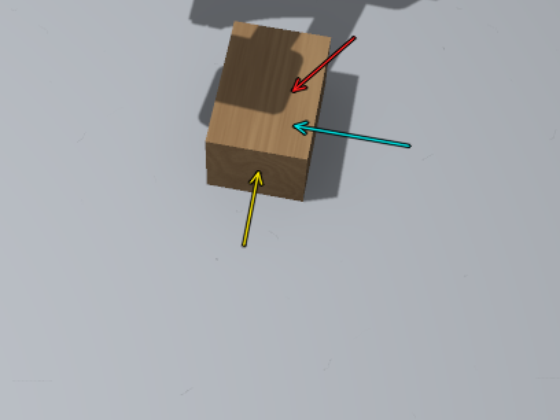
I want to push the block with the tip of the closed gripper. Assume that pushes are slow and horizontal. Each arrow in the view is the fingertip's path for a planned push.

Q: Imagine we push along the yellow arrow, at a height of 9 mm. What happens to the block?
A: It slides along with almost no turn.
